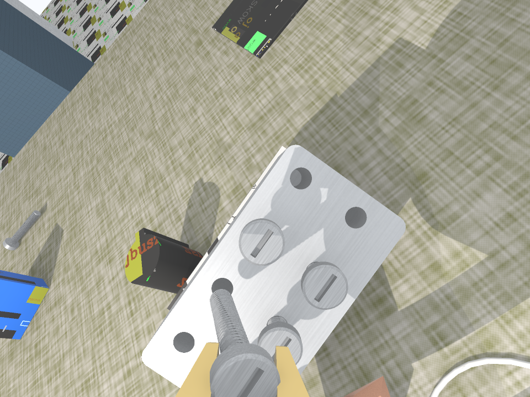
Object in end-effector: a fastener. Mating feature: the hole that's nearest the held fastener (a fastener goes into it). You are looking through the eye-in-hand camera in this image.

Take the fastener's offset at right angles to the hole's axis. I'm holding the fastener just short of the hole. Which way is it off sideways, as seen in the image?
Right.
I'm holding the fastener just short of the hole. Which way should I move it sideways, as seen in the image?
Left.
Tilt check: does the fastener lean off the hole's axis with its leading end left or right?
left
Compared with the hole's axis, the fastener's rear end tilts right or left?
right
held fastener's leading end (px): [220, 299]
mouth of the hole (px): [222, 288]
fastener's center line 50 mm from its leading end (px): [243, 377]
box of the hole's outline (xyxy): [211, 277, 233, 299]
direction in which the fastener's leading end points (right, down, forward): [-0.21, -0.09, 0.97]
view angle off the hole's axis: 18 degrees
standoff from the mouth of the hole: 11.3 mm
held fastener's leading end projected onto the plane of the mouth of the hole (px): [223, 289]
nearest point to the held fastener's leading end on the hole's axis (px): [219, 298]
